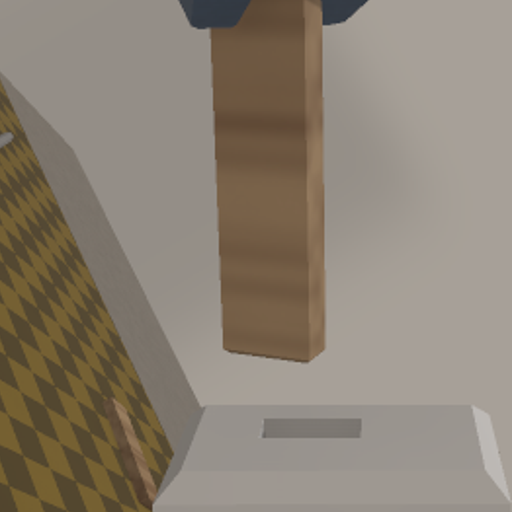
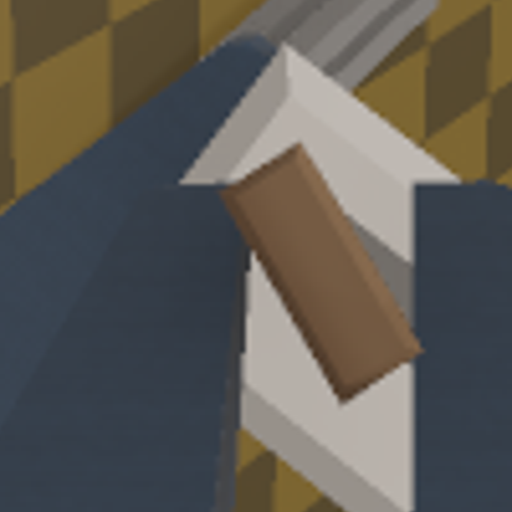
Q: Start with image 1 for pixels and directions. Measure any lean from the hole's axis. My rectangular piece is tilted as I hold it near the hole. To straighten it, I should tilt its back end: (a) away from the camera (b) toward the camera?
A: b
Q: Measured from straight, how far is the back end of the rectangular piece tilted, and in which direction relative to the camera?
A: 2°, away from the camera
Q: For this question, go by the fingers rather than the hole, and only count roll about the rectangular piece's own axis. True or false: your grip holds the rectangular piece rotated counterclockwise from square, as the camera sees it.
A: True
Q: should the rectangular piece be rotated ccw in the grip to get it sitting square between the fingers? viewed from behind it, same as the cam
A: no
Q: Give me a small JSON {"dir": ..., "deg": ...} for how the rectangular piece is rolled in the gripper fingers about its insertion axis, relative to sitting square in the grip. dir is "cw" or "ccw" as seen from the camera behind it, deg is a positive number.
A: {"dir": "ccw", "deg": 32}
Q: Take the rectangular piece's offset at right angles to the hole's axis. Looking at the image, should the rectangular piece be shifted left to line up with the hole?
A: No
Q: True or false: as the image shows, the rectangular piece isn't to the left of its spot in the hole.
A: False
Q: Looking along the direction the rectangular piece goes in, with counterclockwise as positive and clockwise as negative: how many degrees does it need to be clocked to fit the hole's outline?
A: 21°
